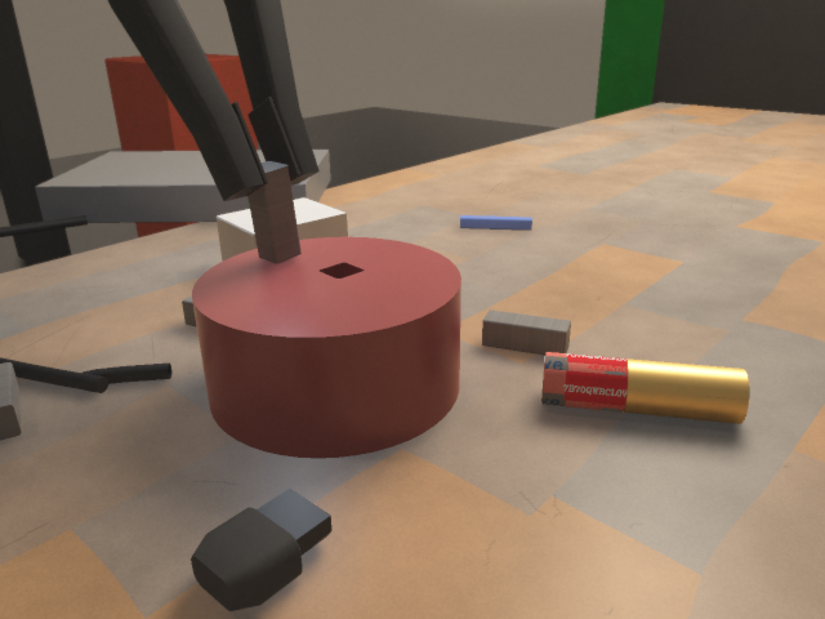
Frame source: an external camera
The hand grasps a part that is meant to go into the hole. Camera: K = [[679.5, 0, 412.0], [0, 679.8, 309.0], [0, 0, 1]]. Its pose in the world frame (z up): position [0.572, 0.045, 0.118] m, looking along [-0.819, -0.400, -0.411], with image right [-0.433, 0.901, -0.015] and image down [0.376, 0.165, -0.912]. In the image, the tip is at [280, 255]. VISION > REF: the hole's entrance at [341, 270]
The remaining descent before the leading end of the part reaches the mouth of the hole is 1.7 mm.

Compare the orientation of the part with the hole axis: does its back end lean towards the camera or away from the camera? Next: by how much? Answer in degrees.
towards, 3 deg

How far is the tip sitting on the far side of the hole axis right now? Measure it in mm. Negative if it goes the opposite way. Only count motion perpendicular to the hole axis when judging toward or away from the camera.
16.2

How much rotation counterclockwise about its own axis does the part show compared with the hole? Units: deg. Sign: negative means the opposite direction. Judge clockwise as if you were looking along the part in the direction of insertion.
4

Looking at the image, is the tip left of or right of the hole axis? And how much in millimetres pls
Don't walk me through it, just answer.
left, 21.8 mm

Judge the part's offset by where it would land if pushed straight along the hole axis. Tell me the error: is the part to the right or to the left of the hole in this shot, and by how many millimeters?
To the left, 21.8 millimeters

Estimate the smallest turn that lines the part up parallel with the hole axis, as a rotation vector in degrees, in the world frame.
[-1, -5, 0]

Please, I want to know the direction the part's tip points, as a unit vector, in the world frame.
[-0.08, 0.02, -1.00]

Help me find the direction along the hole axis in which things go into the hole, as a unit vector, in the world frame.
[0.00, 0.00, -1.00]

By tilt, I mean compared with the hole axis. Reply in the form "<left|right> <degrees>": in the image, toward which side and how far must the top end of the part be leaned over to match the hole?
right 3

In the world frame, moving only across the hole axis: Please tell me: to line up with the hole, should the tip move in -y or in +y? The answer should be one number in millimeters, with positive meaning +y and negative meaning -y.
27.1

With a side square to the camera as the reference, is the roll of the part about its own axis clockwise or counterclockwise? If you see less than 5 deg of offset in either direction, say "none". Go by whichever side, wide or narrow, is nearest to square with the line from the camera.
counterclockwise
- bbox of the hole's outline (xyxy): [317, 262, 365, 279]
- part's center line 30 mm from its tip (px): [267, 177]
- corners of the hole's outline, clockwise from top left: [317, 270], [344, 262], [365, 270], [338, 279]
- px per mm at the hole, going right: 2.8
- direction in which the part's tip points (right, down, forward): [0.07, 0.88, 0.47]
